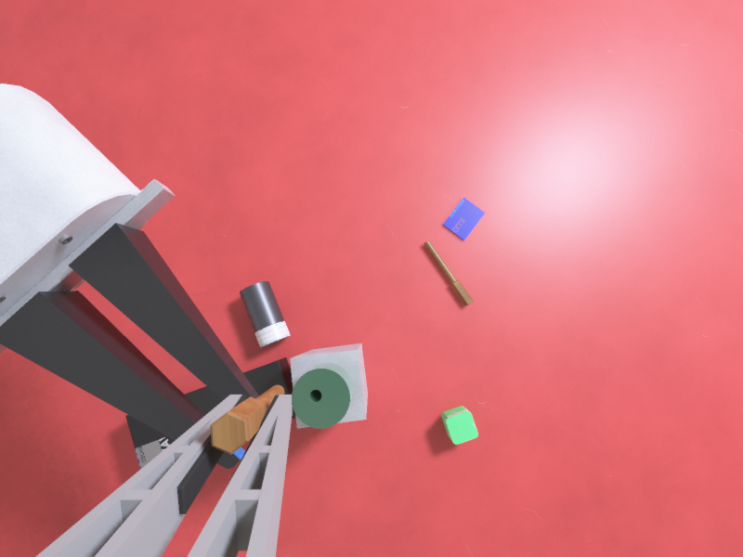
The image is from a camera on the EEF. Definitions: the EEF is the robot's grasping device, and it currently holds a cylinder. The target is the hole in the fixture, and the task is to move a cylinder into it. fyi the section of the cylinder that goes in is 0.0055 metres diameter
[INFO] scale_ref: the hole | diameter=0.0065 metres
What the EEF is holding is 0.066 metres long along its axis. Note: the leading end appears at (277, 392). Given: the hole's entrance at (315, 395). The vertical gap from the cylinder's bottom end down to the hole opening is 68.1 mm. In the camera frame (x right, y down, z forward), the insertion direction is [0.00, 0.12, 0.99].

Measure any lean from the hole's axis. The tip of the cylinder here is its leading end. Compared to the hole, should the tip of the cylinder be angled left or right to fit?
Right.

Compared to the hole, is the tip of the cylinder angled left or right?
Left.

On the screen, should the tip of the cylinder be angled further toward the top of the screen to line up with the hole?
Yes

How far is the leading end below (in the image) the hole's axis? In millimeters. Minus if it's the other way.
-12.8

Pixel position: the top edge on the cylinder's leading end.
(277, 384)

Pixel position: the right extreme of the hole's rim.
(321, 395)

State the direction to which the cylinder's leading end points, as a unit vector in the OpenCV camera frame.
[-0.08, 0.15, 0.99]

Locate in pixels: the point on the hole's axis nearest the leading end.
(290, 427)

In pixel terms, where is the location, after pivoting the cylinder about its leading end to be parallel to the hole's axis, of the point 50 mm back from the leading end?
(230, 424)

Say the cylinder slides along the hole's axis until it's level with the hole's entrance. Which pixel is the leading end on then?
(306, 371)
